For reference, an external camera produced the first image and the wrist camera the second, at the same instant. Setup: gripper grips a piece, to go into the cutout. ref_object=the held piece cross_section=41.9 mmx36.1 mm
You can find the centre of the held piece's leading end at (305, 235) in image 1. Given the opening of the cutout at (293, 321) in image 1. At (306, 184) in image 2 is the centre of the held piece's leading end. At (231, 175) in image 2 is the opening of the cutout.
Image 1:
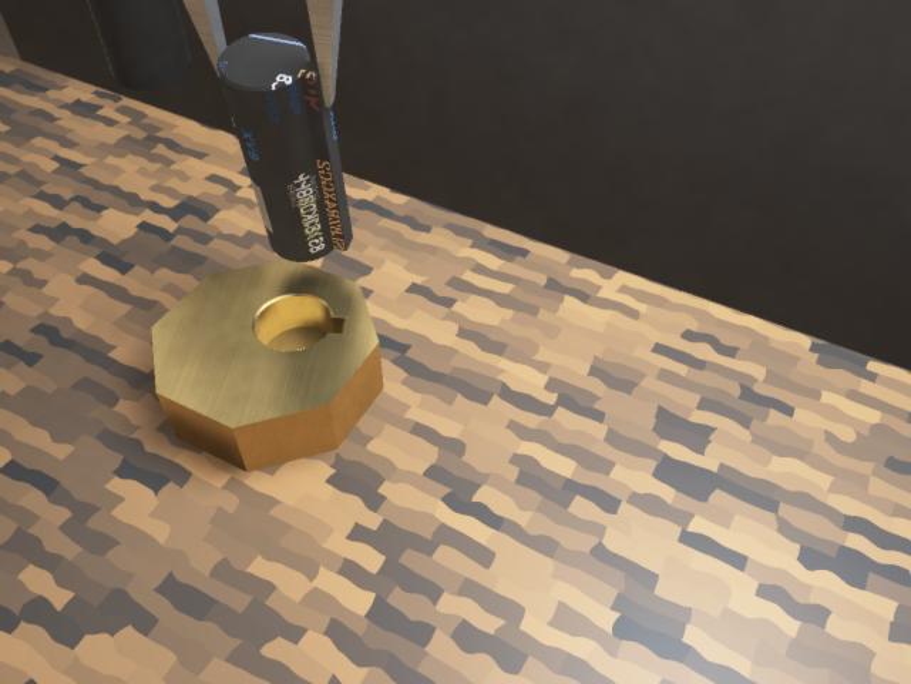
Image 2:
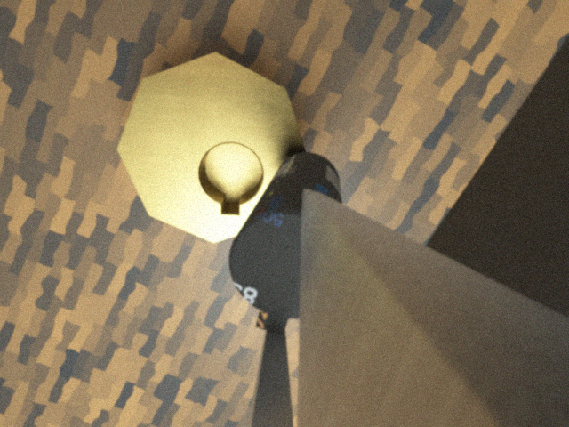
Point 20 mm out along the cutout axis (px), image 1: (286, 291)
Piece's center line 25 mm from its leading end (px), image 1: (297, 200)
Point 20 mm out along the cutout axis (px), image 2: (228, 183)
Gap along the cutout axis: 17 mm
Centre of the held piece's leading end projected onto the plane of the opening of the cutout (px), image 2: (303, 177)
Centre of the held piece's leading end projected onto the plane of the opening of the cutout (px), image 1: (310, 261)

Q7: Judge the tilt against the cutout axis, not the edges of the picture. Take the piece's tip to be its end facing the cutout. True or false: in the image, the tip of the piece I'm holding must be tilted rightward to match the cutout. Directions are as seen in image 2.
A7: False

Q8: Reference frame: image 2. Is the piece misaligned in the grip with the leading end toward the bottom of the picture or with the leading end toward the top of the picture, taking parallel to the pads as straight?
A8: Up

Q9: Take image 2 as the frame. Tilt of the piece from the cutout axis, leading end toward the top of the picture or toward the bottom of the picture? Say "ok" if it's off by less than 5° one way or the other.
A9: ok

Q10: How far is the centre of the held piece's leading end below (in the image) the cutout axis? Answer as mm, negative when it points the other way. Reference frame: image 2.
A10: 2

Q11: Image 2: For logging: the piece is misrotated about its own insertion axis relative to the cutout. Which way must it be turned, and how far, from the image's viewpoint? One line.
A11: counterclockwise 11 degrees

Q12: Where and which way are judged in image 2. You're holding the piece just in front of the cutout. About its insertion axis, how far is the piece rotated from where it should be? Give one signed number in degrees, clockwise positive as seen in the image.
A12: +11°
